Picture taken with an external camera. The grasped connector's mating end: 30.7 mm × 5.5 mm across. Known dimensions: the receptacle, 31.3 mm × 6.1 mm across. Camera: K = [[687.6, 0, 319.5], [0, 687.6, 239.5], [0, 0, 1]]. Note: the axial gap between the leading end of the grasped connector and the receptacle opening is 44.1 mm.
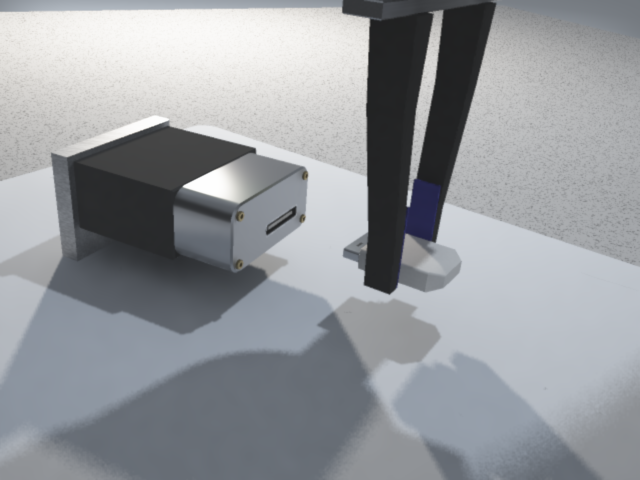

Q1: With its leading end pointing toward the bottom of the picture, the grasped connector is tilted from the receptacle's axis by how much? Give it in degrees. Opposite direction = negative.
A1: -2.0

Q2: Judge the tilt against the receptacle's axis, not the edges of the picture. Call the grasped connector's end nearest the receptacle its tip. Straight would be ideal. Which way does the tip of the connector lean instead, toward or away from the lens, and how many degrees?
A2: Away from the lens, 4.1°
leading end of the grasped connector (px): (358, 242)
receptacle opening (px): (281, 220)
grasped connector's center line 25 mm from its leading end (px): (403, 257)
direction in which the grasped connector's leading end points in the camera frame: [-0.84, -0.29, 0.45]
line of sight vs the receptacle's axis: 63.9°
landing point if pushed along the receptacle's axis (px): (281, 219)
